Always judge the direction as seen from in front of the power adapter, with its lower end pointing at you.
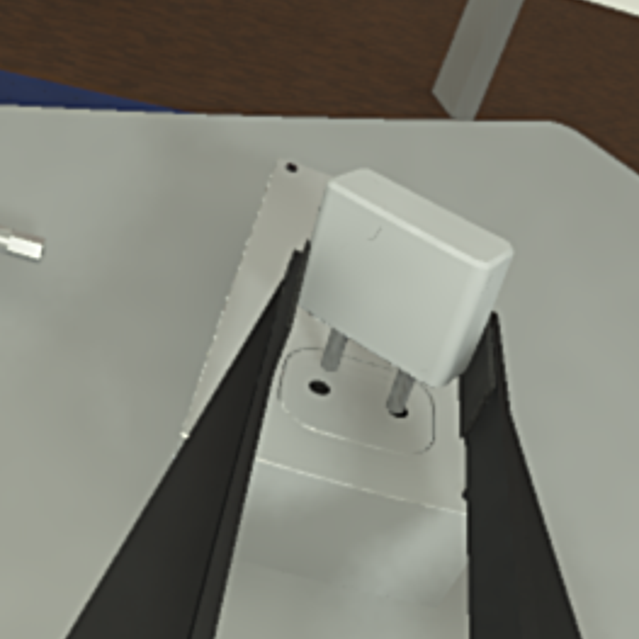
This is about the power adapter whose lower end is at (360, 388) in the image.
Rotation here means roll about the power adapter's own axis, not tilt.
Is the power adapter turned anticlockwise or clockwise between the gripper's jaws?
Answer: anticlockwise
